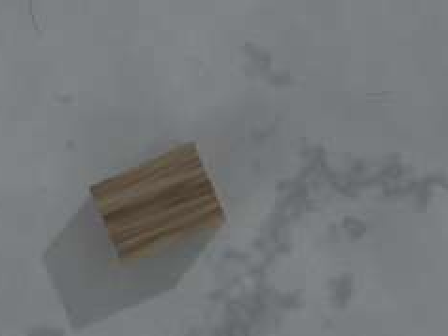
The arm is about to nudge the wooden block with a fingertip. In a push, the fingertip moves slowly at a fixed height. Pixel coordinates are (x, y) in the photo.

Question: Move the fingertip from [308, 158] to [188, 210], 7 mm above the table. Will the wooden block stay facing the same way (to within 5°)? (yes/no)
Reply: no
